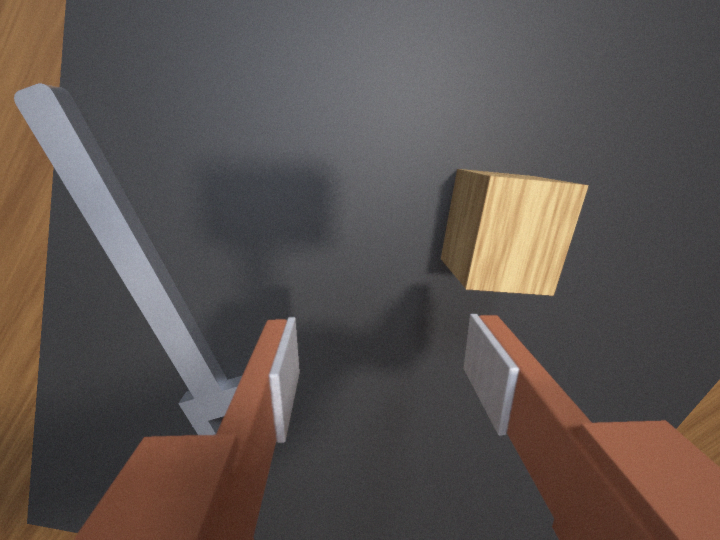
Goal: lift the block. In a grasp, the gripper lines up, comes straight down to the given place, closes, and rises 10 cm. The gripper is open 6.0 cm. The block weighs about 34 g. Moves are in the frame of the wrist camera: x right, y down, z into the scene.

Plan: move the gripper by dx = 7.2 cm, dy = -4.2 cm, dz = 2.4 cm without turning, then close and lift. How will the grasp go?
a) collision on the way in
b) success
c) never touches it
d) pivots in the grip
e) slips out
a

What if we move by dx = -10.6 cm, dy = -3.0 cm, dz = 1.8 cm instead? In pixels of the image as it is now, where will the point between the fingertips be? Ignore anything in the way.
[119, 260]

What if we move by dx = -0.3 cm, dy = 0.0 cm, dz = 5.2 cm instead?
[370, 321]

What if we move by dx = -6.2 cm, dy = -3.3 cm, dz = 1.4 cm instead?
[223, 253]

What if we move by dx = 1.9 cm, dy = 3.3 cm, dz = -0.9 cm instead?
[443, 452]
